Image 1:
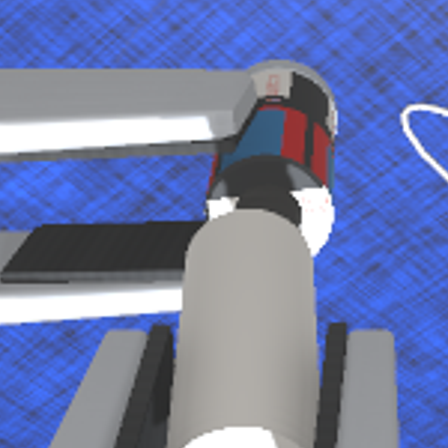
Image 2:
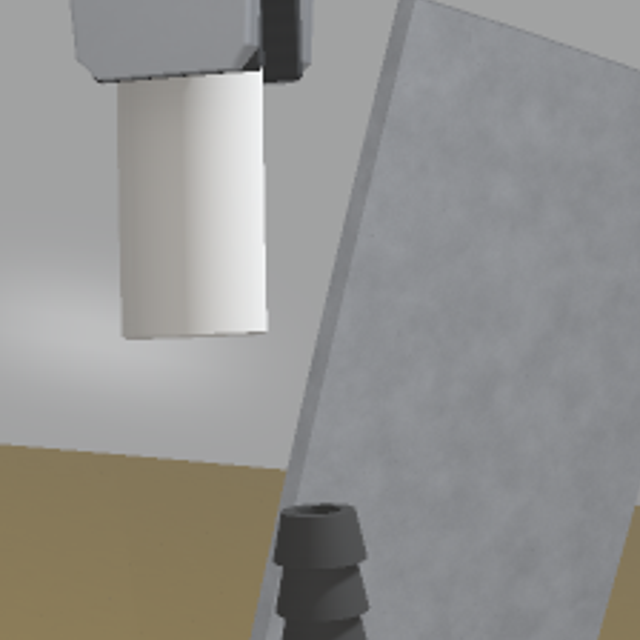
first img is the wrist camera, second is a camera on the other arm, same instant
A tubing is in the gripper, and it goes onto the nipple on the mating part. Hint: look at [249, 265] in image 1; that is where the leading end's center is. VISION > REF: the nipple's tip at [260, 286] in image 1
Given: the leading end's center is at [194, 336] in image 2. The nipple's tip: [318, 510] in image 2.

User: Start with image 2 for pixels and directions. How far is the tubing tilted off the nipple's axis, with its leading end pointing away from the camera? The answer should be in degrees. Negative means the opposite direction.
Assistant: -2.5
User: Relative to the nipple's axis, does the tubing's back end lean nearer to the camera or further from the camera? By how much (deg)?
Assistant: 2.5° further
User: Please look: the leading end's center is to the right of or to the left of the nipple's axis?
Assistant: left
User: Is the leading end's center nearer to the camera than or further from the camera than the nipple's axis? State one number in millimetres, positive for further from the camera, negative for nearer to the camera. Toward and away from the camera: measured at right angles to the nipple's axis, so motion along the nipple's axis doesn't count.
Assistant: 3.0
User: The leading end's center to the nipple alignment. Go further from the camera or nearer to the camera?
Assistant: nearer
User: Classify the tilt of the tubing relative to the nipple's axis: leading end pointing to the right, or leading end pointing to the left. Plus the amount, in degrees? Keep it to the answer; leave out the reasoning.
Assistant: 0.8° left
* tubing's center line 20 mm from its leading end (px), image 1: [246, 366]
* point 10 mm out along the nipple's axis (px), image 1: [255, 329]
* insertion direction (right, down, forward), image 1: [-0.02, -0.39, 0.92]
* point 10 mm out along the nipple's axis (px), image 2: [313, 398]
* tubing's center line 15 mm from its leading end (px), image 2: [190, 169]
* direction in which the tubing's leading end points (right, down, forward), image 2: [0.02, 0.98, 0.20]
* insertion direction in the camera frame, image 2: [0.02, 0.97, 0.25]
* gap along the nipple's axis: 15.8 mm
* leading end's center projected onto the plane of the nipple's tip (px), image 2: [203, 510]
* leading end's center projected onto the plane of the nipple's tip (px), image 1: [257, 200]
